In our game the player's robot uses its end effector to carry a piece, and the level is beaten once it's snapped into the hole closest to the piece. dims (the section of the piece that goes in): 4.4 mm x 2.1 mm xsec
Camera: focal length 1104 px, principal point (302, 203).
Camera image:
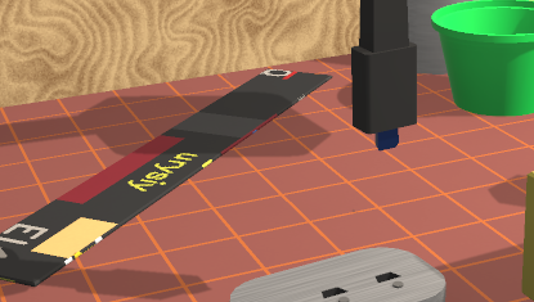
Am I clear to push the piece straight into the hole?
Yes. It's lined up and straight, so slide it straight in.
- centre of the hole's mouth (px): (386, 276)
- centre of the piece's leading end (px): (385, 147)
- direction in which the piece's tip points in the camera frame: [0.04, 0.91, 0.40]
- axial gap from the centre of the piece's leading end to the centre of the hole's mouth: 26.1 mm
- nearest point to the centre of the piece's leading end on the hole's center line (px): (385, 147)
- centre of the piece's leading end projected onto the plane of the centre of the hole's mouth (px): (386, 276)
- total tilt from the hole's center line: 0°
